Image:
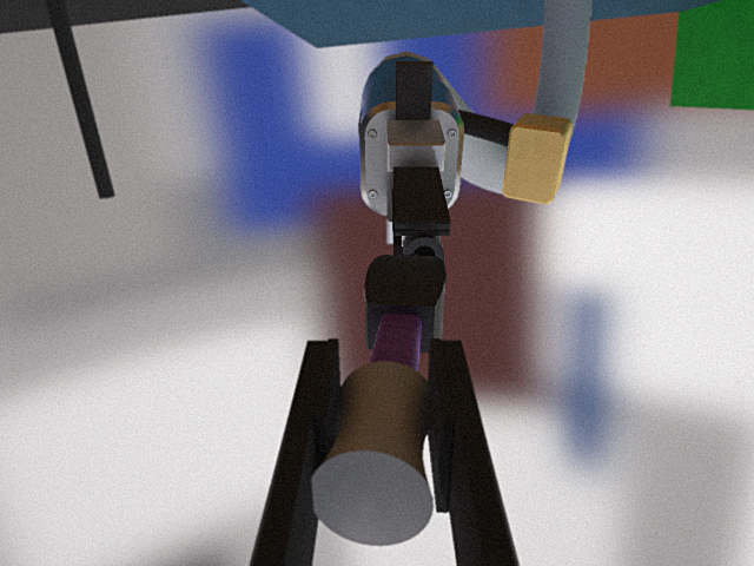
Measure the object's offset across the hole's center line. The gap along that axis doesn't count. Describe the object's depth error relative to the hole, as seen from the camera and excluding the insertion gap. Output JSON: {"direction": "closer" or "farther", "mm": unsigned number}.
{"direction": "closer", "mm": 9.2}
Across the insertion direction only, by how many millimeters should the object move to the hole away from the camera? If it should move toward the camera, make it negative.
+9.2 mm
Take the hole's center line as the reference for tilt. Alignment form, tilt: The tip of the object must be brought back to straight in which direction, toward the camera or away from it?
The tip must be brought back 2° toward the camera.
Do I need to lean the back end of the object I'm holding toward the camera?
No.
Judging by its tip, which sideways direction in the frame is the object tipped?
Right
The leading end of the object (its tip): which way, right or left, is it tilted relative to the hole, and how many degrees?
Right, 6°
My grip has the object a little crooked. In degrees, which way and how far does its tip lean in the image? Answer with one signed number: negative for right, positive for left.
-6°
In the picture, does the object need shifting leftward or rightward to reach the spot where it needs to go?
It needs shifting rightward.
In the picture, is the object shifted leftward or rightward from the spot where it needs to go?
It's shifted leftward.
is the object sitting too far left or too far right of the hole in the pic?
too far left
